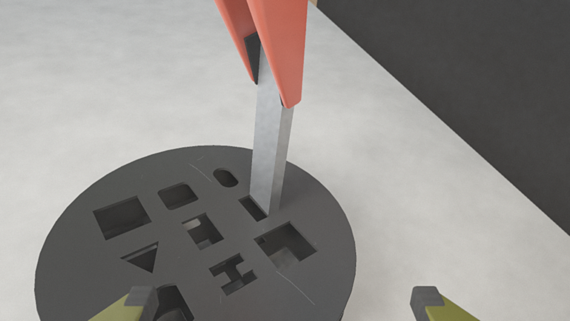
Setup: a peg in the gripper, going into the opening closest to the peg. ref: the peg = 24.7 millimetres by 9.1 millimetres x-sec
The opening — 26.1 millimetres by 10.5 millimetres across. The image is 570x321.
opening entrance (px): [253, 207]
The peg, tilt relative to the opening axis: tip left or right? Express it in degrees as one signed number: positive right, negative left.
-1
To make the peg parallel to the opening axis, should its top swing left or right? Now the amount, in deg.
left, 1°
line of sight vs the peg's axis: 44°
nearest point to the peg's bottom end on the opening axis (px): [253, 207]
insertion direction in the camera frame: [-0.09, 0.79, 0.61]
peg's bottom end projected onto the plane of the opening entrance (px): [263, 202]
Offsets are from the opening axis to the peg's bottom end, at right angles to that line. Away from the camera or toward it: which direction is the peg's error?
Away from the camera.
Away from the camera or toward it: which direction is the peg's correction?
Toward the camera.
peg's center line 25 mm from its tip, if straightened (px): [265, 176]
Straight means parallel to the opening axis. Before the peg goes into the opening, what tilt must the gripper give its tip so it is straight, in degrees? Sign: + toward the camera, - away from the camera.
+2°
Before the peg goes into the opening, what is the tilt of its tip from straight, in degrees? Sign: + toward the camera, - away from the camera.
-2°
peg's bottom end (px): [263, 202]
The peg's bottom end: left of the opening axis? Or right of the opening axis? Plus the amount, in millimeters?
right, 7.5 mm
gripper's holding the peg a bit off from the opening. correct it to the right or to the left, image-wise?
to the left
